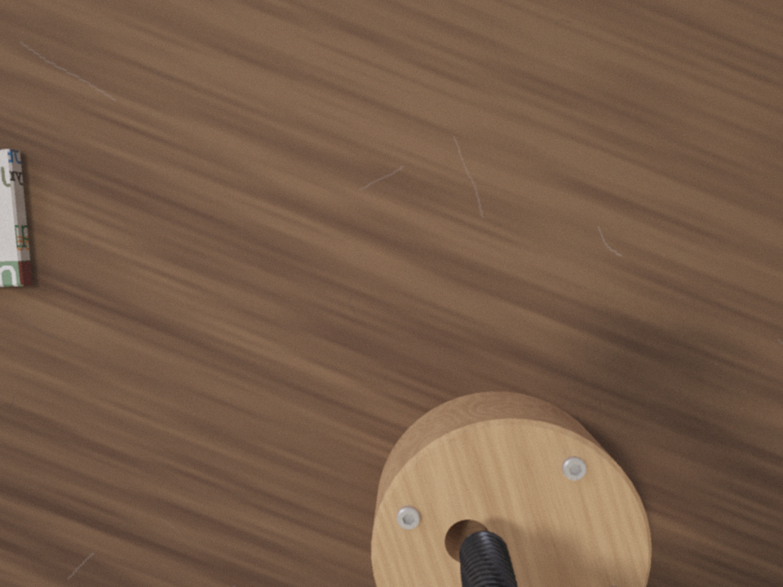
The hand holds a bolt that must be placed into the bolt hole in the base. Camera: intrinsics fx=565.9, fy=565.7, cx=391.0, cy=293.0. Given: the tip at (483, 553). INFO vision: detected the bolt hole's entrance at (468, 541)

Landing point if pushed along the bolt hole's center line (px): (477, 527)
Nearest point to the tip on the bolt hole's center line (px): (473, 569)
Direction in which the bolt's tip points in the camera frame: [0.07, -0.07, 1.00]

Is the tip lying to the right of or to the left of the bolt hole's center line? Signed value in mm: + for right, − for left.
3

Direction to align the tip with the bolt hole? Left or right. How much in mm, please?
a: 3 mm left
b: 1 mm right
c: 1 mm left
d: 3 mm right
a
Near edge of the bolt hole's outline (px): (463, 519)

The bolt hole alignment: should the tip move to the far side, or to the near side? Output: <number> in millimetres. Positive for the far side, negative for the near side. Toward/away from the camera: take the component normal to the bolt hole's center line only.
3

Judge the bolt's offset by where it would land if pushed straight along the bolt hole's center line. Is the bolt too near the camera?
Yes
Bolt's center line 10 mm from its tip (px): (487, 577)
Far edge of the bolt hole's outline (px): (472, 563)

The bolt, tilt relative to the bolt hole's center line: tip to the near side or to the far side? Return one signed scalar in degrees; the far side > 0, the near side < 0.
2

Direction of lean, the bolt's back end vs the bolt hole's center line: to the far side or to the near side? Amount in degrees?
Near side, 2 degrees
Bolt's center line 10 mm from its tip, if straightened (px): (489, 579)
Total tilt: 3 degrees
